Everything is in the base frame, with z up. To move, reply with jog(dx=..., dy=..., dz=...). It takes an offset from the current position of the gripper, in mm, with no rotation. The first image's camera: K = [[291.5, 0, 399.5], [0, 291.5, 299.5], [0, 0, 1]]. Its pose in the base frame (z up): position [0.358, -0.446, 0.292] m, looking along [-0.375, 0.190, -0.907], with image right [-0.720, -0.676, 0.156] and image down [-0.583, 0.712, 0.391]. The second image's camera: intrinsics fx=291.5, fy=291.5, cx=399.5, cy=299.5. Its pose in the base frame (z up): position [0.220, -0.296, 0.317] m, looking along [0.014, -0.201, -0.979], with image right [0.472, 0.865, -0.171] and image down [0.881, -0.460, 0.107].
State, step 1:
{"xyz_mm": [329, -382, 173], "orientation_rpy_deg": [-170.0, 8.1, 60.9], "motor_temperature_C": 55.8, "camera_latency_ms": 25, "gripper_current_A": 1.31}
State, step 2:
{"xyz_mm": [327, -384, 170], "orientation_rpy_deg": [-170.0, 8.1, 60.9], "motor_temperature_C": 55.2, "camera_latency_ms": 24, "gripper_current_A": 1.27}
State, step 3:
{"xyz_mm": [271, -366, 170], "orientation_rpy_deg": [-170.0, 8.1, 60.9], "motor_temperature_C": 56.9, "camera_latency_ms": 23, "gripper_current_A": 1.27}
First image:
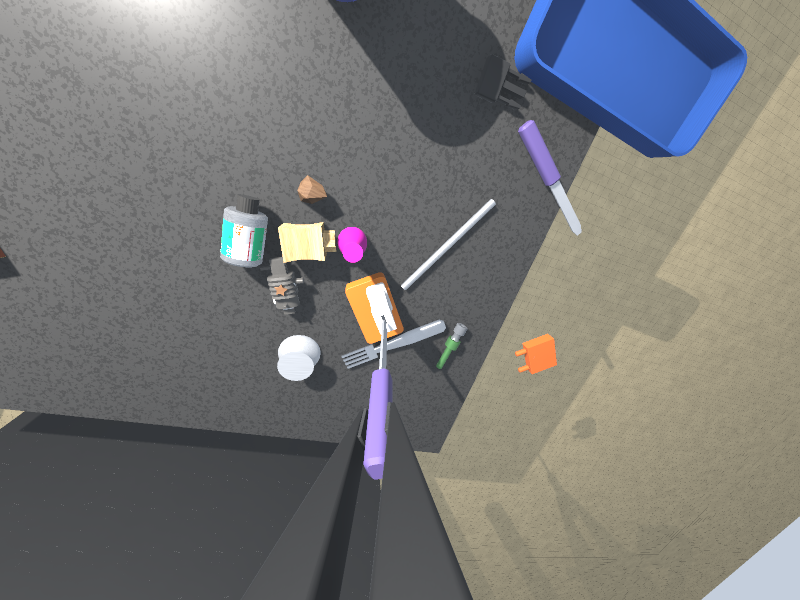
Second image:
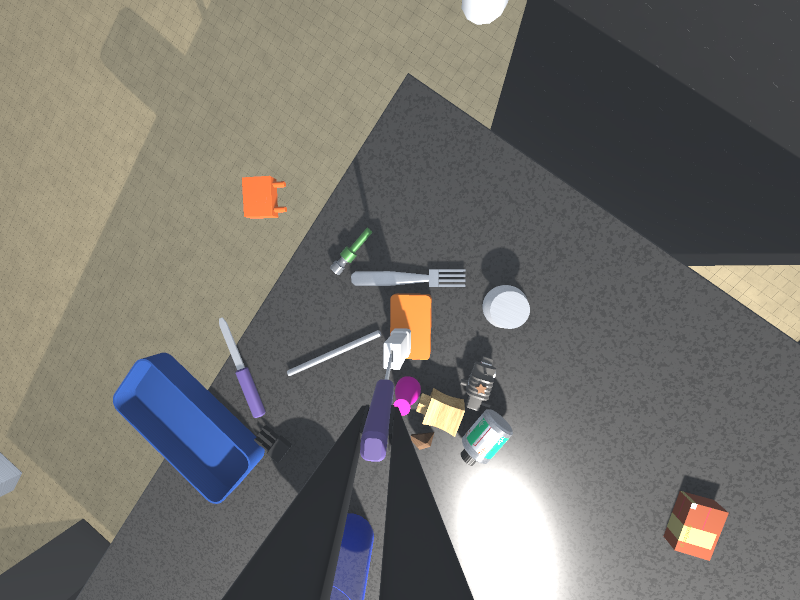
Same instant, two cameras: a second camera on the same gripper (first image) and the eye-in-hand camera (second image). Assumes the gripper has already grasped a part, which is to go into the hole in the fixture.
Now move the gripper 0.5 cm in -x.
jog(dx=-5, dy=0, dz=0)

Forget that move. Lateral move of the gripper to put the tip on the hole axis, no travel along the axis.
jog(dx=0, dy=0, dz=0)

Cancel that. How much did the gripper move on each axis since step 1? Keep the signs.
[-58, 16, -3]
